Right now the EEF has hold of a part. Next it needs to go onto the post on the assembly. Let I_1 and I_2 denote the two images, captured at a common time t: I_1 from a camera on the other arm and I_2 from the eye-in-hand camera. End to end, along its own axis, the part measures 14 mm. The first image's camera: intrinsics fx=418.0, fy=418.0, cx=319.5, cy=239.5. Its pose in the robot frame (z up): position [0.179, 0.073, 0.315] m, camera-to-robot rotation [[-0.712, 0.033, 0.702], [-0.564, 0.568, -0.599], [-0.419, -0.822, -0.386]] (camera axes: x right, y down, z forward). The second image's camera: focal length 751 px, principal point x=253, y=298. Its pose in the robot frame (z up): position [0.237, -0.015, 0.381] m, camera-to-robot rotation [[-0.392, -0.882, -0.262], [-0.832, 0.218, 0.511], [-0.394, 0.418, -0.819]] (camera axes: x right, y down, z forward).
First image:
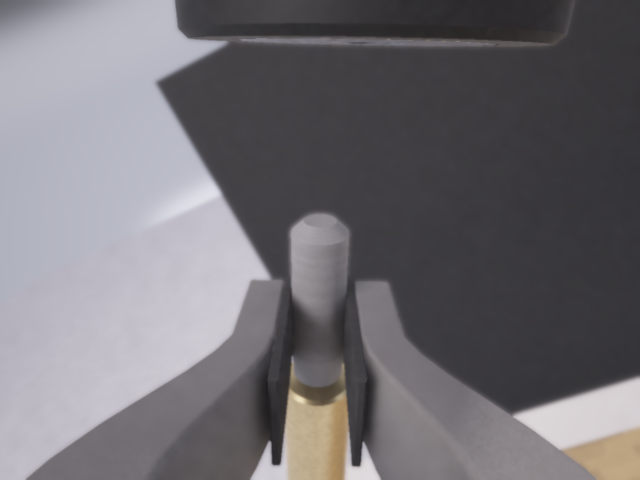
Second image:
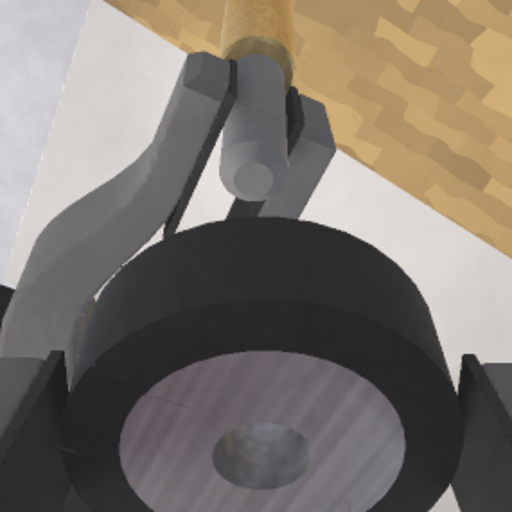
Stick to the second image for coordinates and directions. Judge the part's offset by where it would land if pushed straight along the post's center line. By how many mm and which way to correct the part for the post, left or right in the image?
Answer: 1.3 mm left

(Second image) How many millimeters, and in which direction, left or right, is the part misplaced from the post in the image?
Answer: 1.3 mm, right

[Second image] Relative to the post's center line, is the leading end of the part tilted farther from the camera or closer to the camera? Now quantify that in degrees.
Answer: Farther, 3°

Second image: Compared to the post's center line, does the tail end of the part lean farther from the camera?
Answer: No

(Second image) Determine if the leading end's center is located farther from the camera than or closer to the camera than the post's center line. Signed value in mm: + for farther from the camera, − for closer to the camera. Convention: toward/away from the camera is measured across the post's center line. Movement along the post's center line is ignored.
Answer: 8.7

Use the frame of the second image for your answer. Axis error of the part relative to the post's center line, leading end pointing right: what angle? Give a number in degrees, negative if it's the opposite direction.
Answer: -1
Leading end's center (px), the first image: x=364, y=43
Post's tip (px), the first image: x=320, y=220
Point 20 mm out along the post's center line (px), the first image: x=322, y=84
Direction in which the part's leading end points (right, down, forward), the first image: [-0.02, 0.91, 0.41]
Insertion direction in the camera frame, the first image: [-0.01, 0.89, 0.46]
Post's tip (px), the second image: x=253, y=180
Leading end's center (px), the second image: x=259, y=362
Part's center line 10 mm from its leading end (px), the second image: x=261, y=427
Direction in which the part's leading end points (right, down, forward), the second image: [-0.01, -0.61, 0.80]
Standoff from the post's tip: 25.4 mm
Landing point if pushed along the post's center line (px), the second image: x=261, y=234
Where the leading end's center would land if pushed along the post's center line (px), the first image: x=353, y=243
